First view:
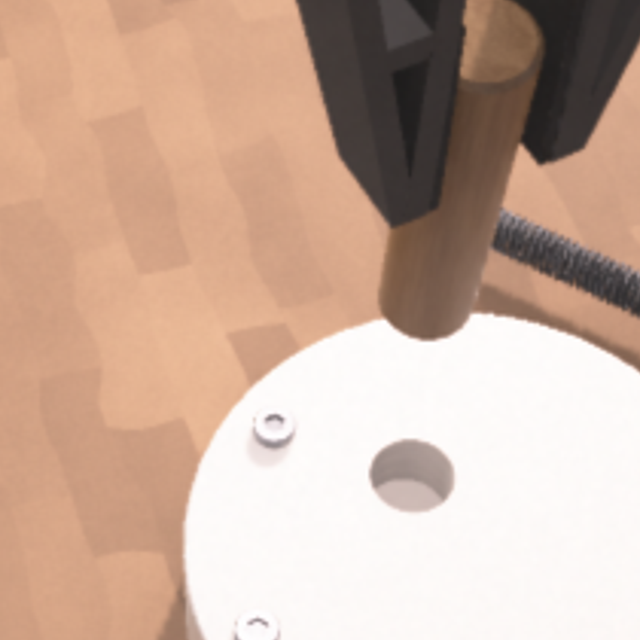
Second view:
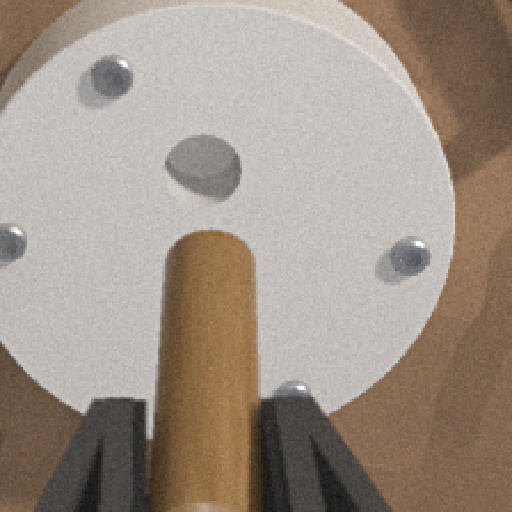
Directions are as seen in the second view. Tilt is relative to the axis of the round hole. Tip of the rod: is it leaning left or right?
Right.

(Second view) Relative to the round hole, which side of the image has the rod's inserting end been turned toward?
Right

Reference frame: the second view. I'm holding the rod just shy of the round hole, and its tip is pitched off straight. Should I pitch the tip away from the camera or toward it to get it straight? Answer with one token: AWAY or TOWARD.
AWAY

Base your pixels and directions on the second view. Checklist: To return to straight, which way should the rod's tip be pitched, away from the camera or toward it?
The tip should be pitched 6° away from the camera.

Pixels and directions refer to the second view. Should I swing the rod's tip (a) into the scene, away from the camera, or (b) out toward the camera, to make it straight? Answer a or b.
a

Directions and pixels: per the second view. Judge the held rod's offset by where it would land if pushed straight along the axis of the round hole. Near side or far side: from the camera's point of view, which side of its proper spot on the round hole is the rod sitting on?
Near side

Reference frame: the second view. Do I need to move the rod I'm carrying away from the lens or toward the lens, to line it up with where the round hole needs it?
I need to move it away from the lens.
